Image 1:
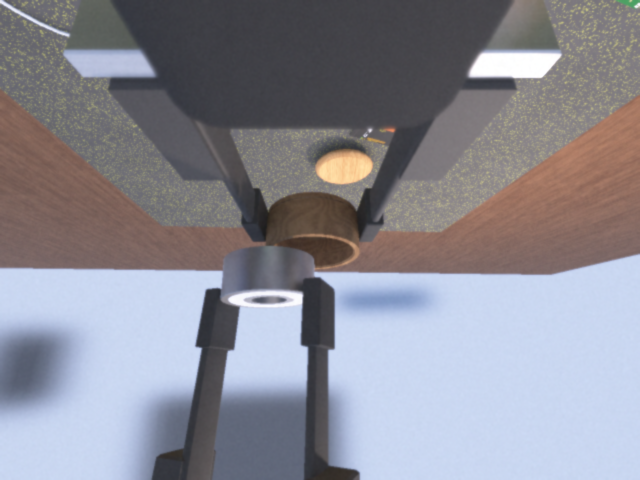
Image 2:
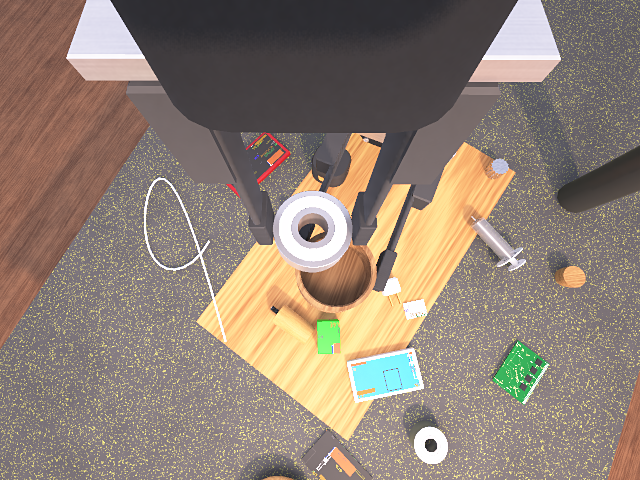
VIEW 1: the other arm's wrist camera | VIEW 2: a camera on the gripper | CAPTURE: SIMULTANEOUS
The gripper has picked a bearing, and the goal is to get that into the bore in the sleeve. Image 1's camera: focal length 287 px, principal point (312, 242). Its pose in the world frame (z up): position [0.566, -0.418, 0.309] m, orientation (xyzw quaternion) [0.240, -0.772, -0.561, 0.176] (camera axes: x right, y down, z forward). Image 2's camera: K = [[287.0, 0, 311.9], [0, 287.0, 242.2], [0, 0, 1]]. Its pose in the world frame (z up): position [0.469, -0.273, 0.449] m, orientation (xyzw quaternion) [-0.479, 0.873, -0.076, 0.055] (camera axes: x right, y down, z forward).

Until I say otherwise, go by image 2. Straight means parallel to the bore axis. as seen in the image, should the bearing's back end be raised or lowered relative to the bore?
it should be raised.
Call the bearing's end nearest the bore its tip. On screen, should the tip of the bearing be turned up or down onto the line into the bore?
down
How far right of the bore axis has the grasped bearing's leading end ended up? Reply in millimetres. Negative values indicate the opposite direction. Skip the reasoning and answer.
-15.5
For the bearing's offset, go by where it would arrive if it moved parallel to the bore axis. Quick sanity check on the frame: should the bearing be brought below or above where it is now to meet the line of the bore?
Below
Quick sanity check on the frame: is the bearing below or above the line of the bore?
Above
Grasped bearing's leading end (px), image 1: (269, 262)
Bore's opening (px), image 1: (312, 254)
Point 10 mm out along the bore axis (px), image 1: (312, 271)
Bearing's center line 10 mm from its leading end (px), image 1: (269, 281)
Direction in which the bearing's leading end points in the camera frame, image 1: [-0.04, -0.93, 0.38]
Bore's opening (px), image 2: (335, 269)
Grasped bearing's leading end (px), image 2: (311, 236)
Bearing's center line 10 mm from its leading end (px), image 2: (312, 232)
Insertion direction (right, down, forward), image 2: [-0.02, 0.28, 0.96]
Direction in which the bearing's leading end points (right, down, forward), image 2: [-0.04, 0.24, 0.97]
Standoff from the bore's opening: 8.8 mm
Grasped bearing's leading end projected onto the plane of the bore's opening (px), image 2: (311, 240)
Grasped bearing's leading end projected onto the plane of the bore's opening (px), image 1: (270, 246)
